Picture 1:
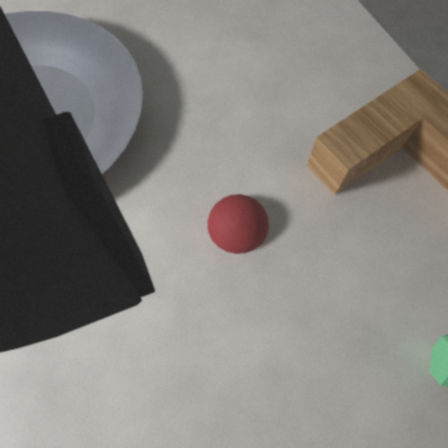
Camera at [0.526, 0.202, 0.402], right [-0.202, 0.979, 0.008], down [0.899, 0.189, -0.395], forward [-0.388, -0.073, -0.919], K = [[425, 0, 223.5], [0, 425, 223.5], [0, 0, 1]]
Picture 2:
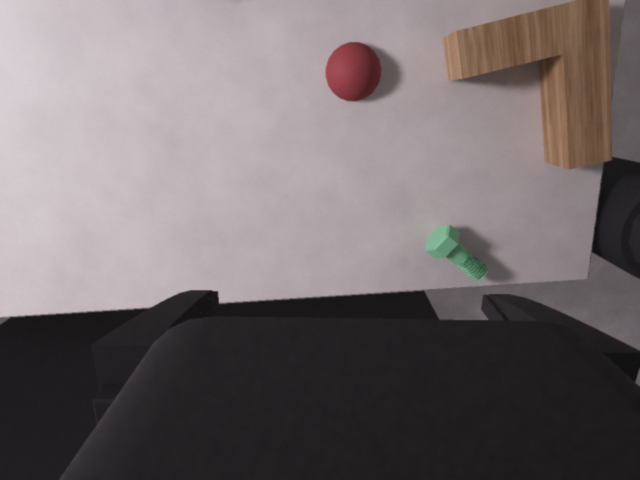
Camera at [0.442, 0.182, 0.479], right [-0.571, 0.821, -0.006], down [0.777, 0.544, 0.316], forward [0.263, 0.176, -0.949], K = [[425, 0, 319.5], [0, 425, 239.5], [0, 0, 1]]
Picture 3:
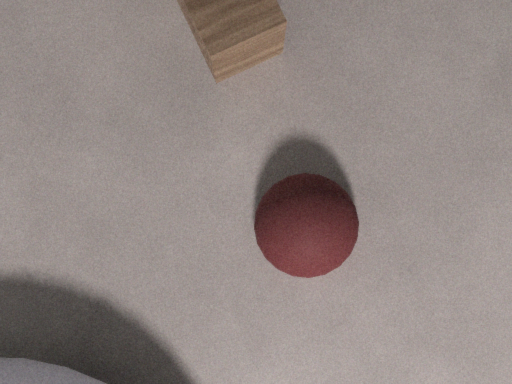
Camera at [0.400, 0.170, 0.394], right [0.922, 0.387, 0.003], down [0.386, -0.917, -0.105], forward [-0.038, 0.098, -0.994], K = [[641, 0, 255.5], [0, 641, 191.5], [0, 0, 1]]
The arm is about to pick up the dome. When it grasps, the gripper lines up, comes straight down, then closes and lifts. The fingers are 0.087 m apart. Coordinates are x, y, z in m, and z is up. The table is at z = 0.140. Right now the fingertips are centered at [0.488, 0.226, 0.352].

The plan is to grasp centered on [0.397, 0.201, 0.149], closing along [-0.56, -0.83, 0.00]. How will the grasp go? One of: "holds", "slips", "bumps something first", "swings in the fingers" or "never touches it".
slips
